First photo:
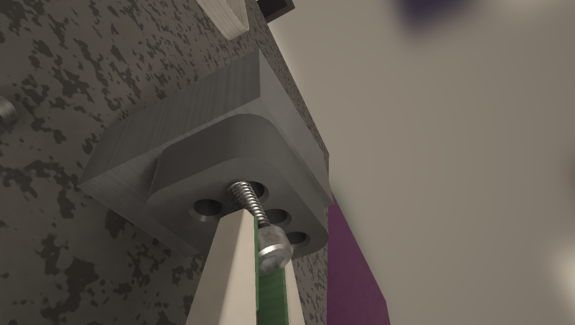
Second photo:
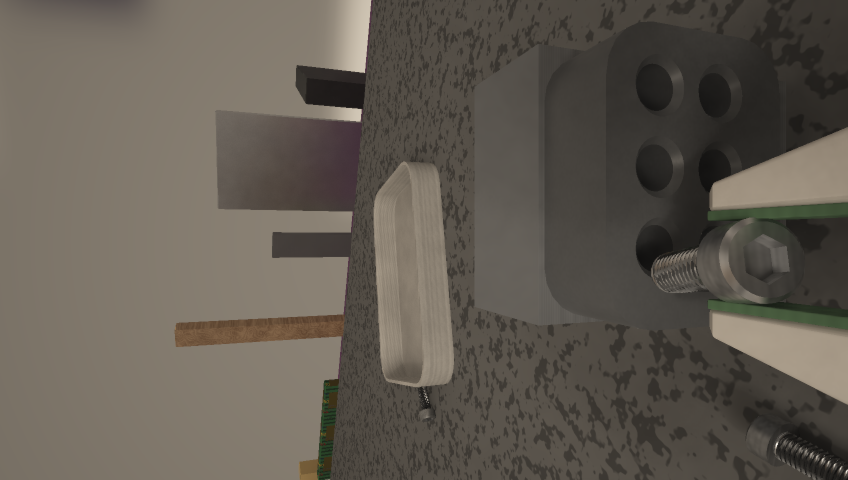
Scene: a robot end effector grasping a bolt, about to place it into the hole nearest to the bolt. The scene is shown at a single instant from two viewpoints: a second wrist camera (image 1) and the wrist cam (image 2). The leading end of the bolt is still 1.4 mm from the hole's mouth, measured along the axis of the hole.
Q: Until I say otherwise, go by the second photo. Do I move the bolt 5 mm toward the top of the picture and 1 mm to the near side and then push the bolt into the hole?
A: No. Swing the bolt's back end 7° toward the bottom of the picture and 19° to the far side, pivoting on its tip. Then make that move, and push it straight in.
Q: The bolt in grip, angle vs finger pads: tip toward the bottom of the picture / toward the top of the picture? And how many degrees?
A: down, 8°
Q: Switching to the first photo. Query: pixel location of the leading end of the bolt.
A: [238, 190]
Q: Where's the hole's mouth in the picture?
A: [249, 194]
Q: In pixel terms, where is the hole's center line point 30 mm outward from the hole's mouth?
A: [249, 286]
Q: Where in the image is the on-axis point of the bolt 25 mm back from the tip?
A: [269, 257]
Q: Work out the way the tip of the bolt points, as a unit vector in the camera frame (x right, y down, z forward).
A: [-0.41, -0.63, 0.66]
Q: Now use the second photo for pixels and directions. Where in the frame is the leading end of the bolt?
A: [670, 272]
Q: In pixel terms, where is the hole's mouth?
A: [660, 248]
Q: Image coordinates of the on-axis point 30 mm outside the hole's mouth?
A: [830, 251]
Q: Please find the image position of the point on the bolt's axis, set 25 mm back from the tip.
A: [759, 260]
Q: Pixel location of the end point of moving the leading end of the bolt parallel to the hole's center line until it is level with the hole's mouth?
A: [664, 272]
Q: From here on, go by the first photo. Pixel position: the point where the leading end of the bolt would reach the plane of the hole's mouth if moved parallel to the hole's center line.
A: [238, 186]
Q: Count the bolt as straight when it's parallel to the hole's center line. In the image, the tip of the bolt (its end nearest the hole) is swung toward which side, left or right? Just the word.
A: left
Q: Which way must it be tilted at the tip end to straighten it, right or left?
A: right
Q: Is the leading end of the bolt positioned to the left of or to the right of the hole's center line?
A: left
